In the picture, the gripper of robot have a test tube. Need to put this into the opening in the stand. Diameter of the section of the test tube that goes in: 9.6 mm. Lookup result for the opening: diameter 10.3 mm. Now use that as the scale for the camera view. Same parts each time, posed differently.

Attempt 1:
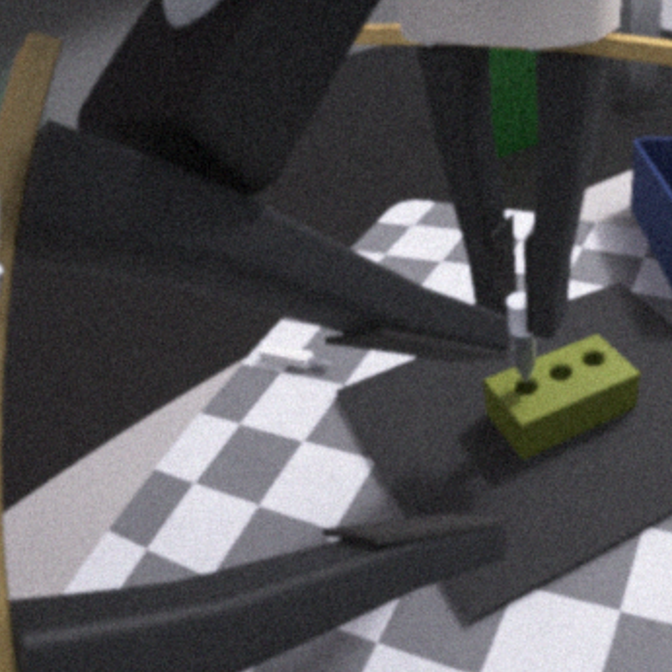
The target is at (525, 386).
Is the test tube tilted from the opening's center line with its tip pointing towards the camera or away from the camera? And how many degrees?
0 degrees

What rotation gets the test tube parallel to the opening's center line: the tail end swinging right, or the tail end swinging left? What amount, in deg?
0 degrees

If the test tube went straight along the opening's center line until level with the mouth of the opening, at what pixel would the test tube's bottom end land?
(525, 385)

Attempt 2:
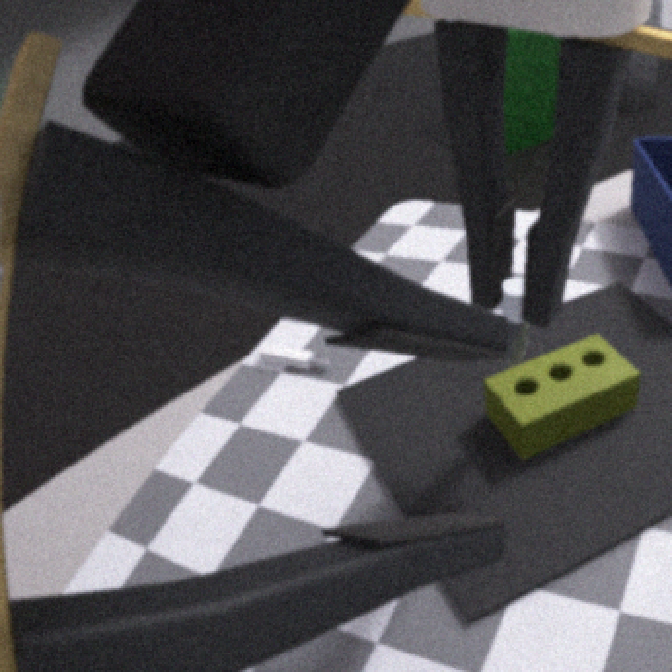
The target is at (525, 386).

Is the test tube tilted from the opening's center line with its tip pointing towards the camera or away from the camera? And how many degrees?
away, 4 degrees

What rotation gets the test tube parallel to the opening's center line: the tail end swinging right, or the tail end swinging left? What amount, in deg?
left, 5 degrees

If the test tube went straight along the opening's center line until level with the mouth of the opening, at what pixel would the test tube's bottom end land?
(514, 384)

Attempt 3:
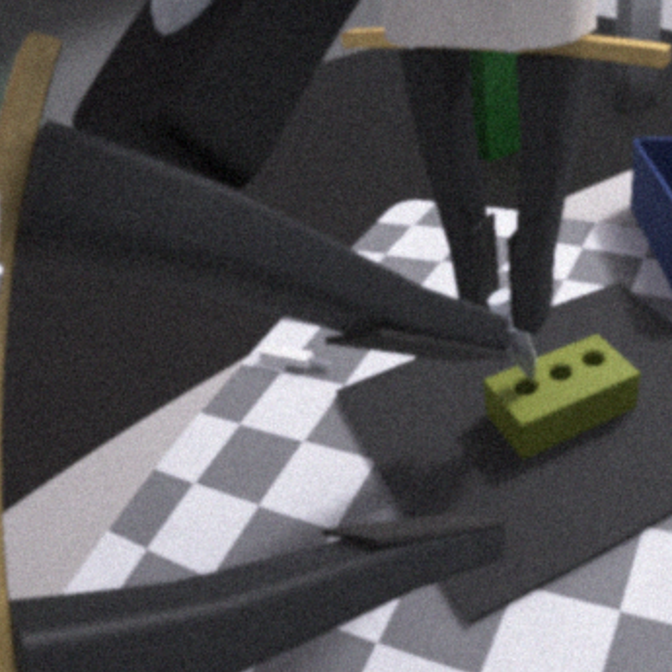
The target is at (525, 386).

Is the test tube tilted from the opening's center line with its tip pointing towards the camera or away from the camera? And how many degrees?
towards, 8 degrees

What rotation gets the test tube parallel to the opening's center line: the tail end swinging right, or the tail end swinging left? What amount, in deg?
right, 16 degrees

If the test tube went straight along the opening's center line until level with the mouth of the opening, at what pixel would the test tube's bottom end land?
(533, 383)

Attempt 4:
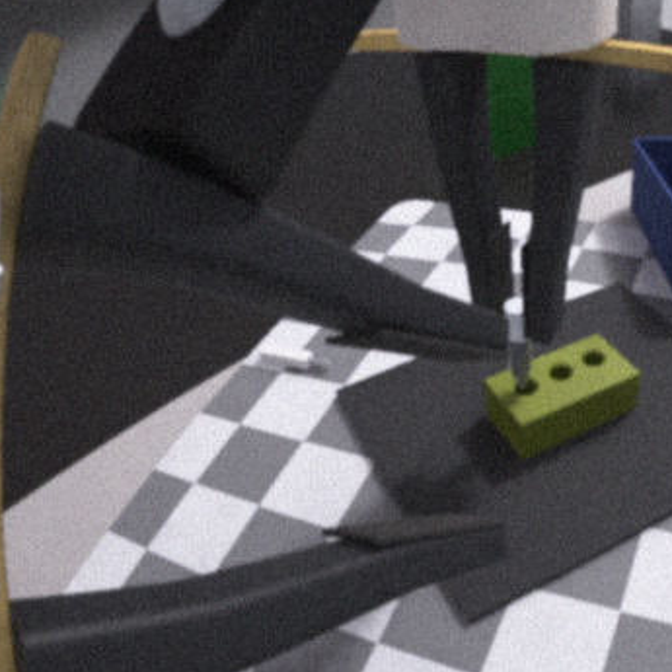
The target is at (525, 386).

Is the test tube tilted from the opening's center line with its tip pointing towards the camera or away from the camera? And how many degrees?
towards, 1 degree

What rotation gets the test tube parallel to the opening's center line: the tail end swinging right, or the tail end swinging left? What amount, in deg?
left, 1 degree

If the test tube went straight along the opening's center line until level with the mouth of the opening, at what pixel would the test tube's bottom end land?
(521, 388)

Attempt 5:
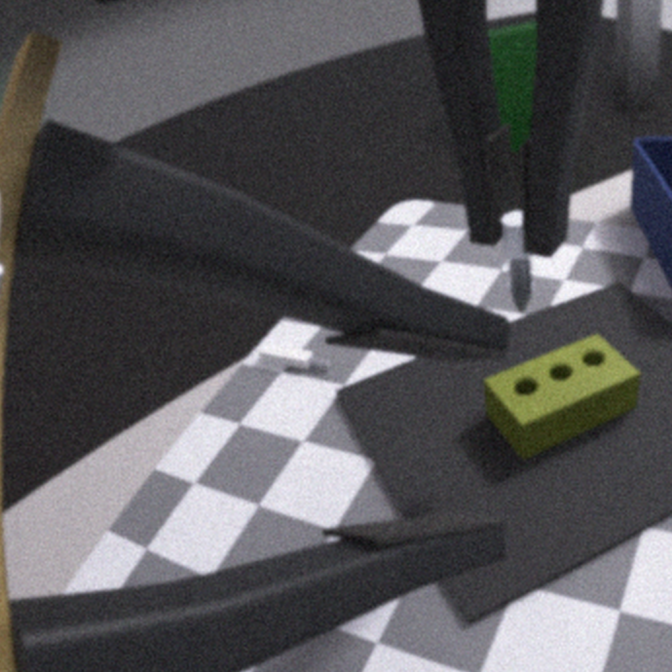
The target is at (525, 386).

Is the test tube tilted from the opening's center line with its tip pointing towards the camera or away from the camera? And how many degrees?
0 degrees

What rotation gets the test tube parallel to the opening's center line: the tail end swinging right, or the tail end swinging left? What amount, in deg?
0 degrees

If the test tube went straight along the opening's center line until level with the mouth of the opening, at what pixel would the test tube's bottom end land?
(525, 386)

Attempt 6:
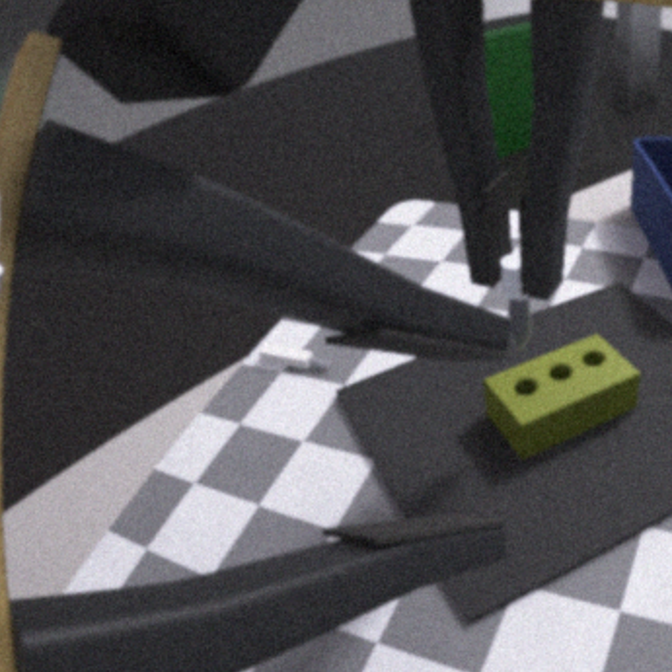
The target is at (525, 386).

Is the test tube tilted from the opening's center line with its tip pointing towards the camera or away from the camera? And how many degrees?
towards, 1 degree

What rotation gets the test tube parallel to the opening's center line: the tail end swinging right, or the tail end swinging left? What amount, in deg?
0 degrees

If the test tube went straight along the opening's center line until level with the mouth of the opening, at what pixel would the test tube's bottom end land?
(522, 385)

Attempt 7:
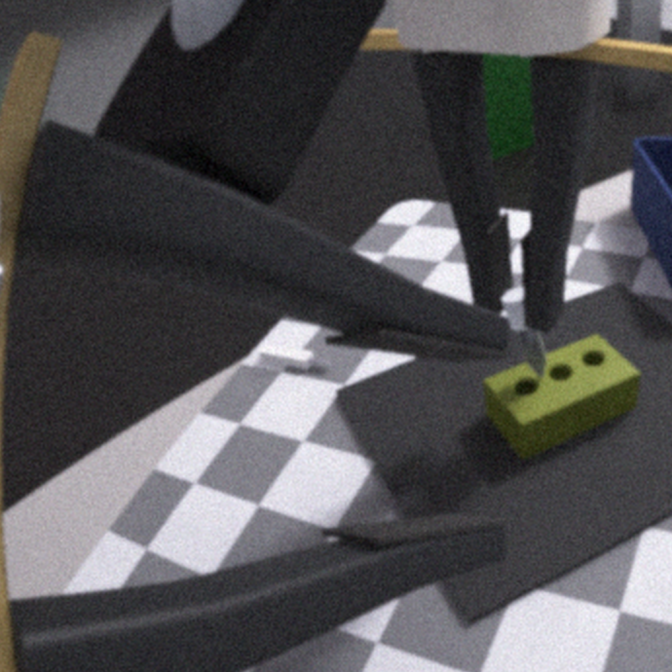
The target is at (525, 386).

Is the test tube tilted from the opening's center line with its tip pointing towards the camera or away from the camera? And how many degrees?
towards, 7 degrees

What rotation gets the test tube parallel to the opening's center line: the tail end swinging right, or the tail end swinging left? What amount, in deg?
right, 14 degrees

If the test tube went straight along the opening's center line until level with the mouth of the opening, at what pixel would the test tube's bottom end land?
(541, 378)

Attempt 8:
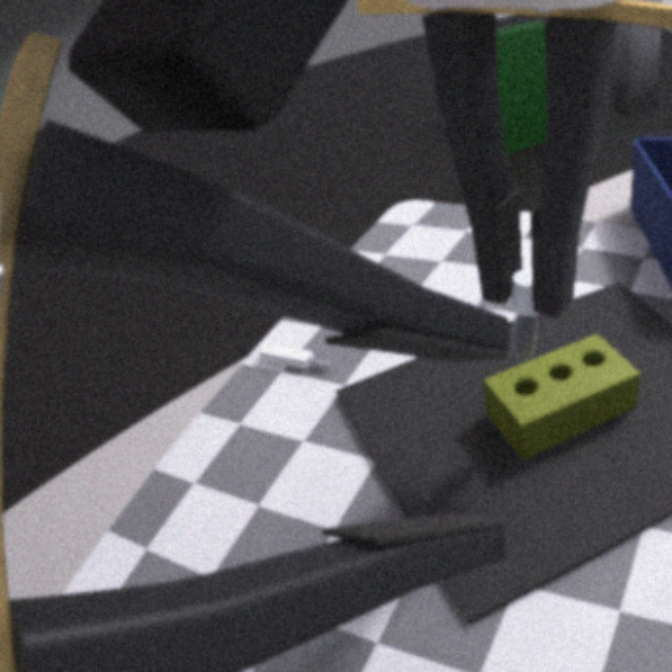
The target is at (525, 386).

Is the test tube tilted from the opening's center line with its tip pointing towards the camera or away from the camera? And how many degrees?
towards, 1 degree

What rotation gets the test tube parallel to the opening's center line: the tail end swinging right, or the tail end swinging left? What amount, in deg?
left, 5 degrees

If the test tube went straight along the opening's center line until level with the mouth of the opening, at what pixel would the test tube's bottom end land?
(523, 388)
